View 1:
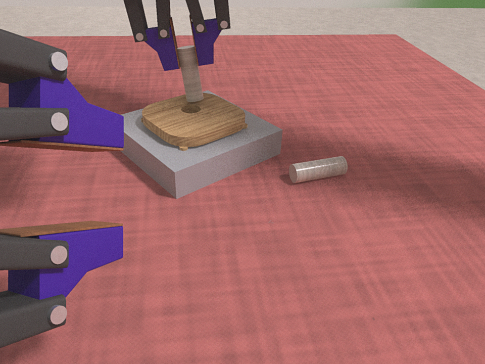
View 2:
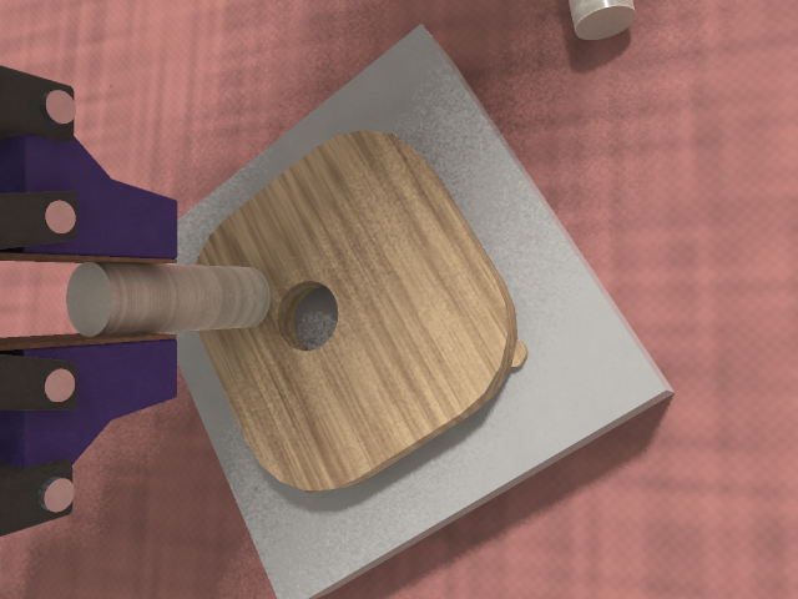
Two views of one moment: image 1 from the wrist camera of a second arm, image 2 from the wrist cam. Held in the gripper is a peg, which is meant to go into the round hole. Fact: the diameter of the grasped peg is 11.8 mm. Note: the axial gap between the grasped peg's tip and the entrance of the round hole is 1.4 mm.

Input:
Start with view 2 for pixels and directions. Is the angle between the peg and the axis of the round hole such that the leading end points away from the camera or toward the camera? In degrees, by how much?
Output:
toward, 7.6°
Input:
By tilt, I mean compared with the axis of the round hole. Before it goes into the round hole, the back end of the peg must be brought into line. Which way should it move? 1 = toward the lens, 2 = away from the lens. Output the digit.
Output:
1
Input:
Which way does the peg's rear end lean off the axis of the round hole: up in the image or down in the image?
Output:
down
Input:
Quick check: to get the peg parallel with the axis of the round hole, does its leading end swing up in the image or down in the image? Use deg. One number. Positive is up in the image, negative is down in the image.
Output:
-9.9
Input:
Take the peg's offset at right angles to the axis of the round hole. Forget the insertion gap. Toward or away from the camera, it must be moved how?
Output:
Toward the camera
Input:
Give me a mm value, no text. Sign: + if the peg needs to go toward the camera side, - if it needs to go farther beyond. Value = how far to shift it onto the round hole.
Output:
13.2
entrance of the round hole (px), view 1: [190, 109]
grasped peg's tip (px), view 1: [195, 99]
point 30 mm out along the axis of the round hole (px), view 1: [189, 65]
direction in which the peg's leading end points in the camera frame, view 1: [0.13, 0.89, 0.44]
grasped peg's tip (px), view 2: [247, 297]
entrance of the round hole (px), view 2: [307, 315]
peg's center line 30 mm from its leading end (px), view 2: [115, 298]
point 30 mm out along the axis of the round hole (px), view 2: [207, 293]
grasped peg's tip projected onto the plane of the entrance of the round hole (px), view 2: [251, 298]
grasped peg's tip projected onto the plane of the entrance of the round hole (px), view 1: [195, 101]
